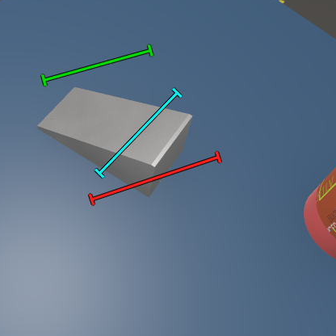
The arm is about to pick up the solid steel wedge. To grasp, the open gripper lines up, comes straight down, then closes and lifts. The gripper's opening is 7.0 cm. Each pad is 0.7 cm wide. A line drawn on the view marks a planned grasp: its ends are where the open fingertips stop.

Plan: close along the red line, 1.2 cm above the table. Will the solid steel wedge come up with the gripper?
No.
